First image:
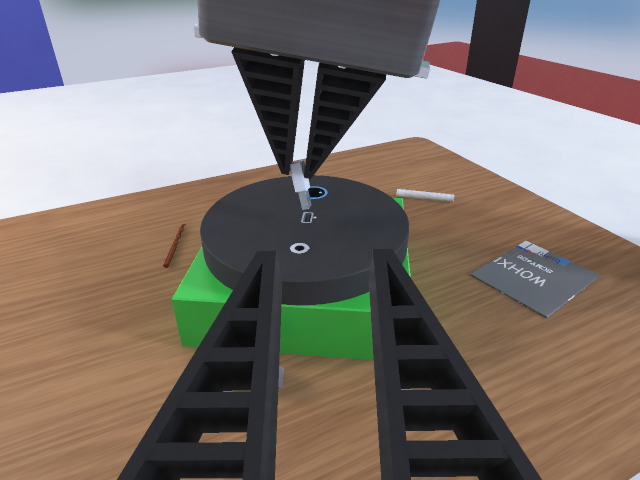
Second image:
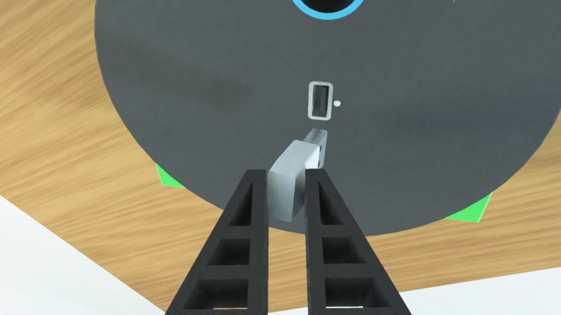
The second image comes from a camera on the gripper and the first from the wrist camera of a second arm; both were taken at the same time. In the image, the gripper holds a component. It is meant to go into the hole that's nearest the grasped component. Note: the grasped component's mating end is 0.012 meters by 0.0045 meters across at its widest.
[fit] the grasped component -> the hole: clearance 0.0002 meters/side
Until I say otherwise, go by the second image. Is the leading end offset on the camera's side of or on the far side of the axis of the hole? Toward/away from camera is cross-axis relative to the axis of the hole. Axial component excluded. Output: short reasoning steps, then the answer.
The second image: leading end at [318, 146], hole at [320, 101]
The first image: leading end at [307, 207], hole at [307, 217]
Let g be the gap along the axis, d the offset away from the second image's camera, and s the offset to the right in the second image
s ≈ 1.7 mm
In the second image it looks 13.5 mm out along the axis: 0.62 g + 0.79 d - 0.01 s = 13.5
In the first image it looks 6.4 mm out along the axis: 0.87 g - 0.49 d - 0.1 s = 6.4
Solving: g = 11.9 mm, d = 7.8 mm
So: Far side
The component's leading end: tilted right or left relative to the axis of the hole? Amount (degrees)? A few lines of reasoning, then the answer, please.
Leading end at [318, 146]
30 mm back along its center line: [280, 196]
If it were straight, that would be at [306, 225]
The difference has a component of 29.8 px left
At about 3.94 px/mm, that's 29.8 / 3.94 = 7.6 mm
Its tail end leans asin(7.6 / 30) = 15° that way, so its leading end points right
So: Right, 15°
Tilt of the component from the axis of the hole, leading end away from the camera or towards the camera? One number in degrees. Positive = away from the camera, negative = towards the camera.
15
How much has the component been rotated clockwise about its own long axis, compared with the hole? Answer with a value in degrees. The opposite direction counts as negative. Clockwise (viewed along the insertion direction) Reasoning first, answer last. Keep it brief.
Across its leading end, its midline runs from [311, 144] to [325, 148]
Matched to the hole, that would run from [311, 144] to [325, 148]
So it's rolled about 0°
So: 0
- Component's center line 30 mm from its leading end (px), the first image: [296, 162]
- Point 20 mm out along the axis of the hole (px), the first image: [306, 191]
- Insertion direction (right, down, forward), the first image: [0.01, 0.85, 0.53]
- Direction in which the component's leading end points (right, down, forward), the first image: [0.21, 0.94, 0.25]
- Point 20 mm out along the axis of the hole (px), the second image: [312, 145]
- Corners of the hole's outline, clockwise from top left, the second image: [313, 84], [329, 85], [326, 117], [311, 116]
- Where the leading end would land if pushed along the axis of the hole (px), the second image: [322, 121]
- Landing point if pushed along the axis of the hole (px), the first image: [307, 223]
